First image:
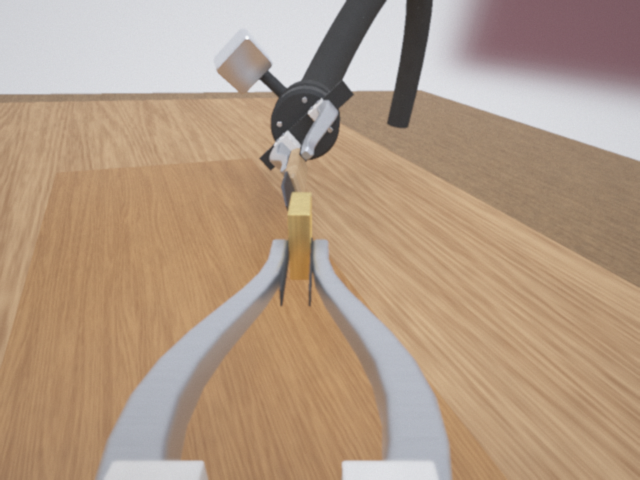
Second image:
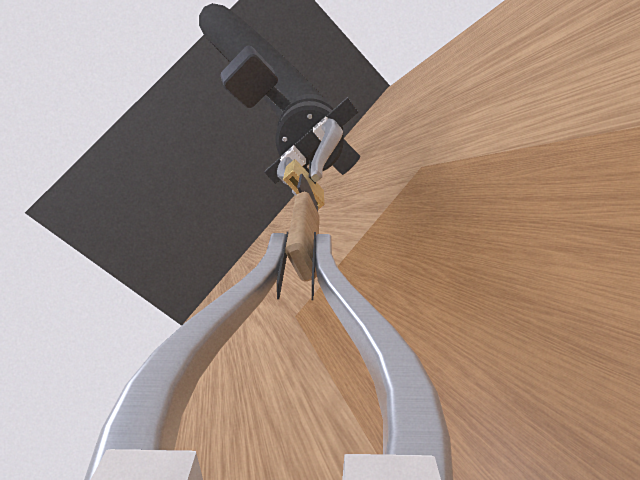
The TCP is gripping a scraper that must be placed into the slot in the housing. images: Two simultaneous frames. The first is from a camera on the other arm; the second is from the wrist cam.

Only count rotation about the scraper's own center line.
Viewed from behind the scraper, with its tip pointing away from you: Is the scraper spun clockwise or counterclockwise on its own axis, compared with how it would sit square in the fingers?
counterclockwise
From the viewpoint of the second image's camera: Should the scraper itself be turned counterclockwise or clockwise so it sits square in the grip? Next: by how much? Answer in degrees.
24 degrees clockwise
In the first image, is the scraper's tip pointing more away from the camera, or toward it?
toward
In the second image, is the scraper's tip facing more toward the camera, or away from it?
away
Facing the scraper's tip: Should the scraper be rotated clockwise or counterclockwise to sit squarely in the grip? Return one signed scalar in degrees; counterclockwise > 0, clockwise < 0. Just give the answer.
24
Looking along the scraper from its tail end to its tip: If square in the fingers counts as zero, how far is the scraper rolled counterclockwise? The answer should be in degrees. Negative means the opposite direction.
24
